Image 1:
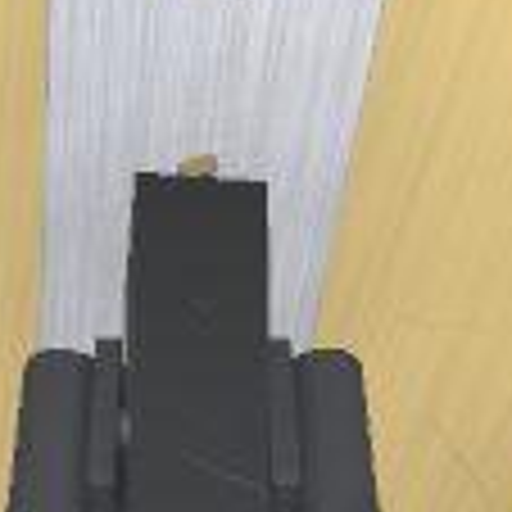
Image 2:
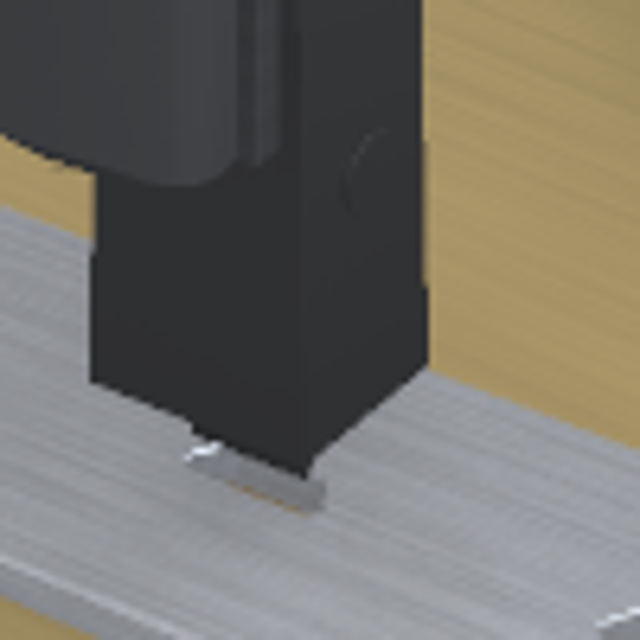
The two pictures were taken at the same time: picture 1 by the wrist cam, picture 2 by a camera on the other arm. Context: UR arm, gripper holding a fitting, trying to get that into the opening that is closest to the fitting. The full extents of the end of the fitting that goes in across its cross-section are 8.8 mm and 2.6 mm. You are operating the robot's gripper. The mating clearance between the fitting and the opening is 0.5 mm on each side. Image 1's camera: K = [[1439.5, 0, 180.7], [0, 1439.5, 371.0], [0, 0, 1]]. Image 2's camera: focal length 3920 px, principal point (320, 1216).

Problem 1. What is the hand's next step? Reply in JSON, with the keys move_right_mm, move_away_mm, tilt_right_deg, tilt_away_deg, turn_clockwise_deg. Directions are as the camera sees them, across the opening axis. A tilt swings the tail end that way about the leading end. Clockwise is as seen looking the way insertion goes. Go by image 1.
{"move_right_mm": 0.0, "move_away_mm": -0.1, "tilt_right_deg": 0, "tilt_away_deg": 0, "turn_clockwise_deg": 0}
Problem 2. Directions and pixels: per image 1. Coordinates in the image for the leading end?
(194, 204)
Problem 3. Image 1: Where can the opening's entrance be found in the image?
(194, 191)
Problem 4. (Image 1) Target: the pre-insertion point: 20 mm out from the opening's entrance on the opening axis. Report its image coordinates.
(194, 322)
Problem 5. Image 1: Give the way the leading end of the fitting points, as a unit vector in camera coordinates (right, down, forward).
[0.01, -0.72, 0.70]
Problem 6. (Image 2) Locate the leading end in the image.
(260, 448)
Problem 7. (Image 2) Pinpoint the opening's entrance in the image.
(261, 475)
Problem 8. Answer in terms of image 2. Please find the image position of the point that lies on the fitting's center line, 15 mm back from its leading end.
(259, 231)
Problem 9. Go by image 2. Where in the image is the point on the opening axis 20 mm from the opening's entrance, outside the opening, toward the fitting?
(259, 184)
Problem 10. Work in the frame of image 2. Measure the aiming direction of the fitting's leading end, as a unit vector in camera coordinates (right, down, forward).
[-0.01, 0.71, 0.71]
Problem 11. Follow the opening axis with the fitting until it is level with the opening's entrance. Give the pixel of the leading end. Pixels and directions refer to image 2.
(260, 474)
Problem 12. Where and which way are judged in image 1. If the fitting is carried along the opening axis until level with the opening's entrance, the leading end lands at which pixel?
(194, 192)
